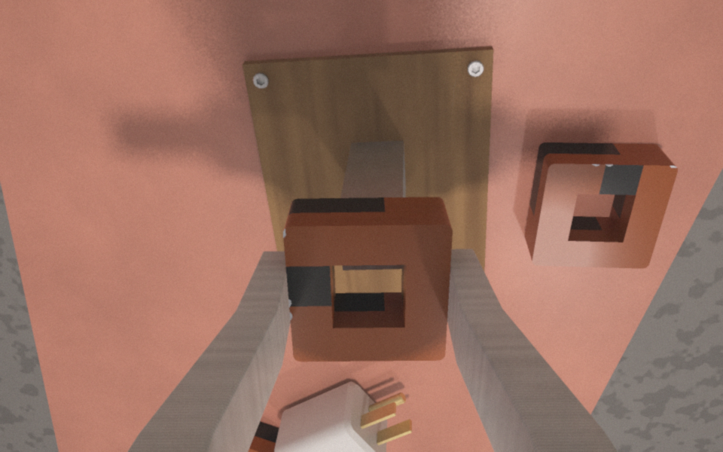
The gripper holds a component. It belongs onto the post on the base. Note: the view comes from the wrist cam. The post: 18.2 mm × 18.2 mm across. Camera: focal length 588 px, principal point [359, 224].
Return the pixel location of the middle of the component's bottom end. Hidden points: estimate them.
[368, 264]
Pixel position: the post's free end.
[371, 243]
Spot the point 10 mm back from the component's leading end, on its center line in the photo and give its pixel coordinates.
[368, 283]
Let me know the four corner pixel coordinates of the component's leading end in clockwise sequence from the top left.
[290, 198], [444, 196], [437, 323], [299, 324]
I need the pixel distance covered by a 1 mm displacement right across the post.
3.5
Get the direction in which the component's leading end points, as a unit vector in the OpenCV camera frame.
[0.01, -0.44, 0.90]
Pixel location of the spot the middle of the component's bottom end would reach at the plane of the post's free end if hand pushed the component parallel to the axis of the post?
[369, 252]
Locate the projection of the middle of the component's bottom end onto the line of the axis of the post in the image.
[370, 254]
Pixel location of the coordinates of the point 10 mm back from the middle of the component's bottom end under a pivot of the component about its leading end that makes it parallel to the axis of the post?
[365, 286]
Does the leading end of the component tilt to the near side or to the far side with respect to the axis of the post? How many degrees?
far side, 6°
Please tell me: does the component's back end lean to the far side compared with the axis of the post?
no
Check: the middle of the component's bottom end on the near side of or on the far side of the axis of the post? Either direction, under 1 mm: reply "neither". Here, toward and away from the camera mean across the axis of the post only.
far side
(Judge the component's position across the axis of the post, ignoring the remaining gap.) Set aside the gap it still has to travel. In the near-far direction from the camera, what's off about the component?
It's too far from the camera.
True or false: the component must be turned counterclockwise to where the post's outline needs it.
True
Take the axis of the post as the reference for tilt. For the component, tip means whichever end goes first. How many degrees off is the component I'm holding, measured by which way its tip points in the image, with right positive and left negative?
-3°
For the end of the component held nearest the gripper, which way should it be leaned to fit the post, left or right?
left
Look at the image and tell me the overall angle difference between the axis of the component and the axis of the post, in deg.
7°
